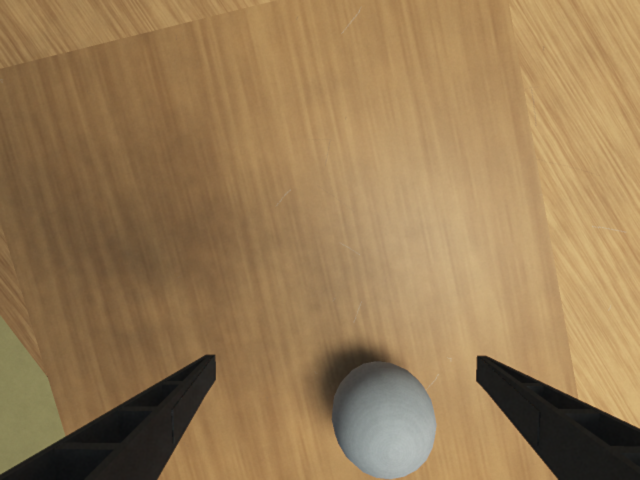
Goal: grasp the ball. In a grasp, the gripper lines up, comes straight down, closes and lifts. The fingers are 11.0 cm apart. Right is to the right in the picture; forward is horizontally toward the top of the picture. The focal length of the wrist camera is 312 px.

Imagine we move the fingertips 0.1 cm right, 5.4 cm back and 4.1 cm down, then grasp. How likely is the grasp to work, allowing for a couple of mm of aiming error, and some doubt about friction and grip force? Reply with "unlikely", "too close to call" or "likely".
too close to call

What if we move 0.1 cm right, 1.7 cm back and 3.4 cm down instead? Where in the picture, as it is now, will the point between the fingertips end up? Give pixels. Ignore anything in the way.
[342, 367]

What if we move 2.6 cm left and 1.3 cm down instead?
[287, 354]
